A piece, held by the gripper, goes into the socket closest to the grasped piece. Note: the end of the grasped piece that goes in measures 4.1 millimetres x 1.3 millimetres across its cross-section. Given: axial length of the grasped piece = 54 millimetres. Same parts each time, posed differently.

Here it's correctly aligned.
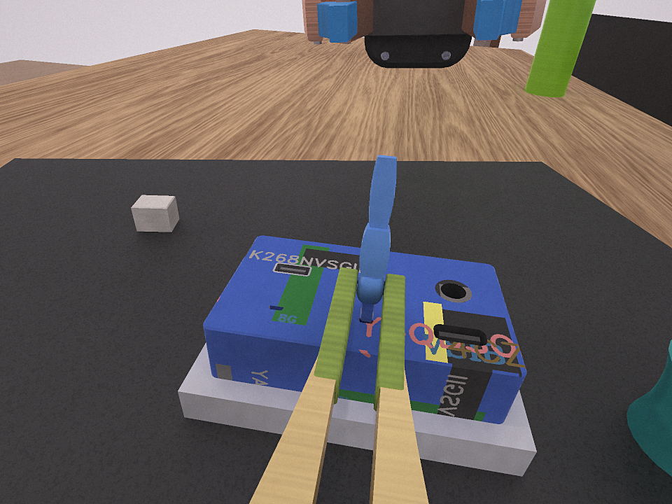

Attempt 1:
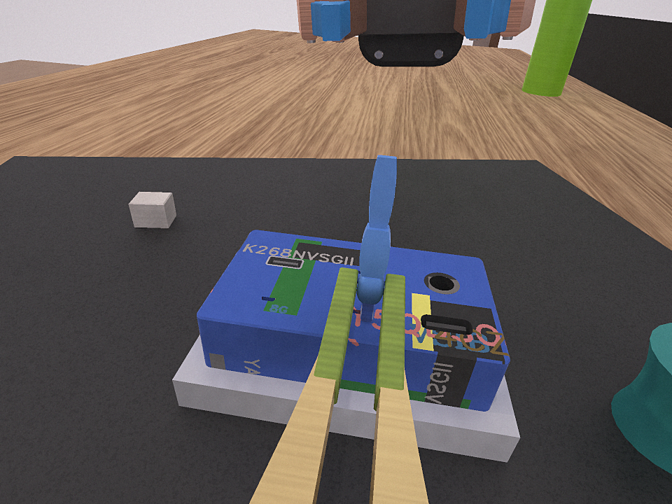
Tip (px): (366, 320)
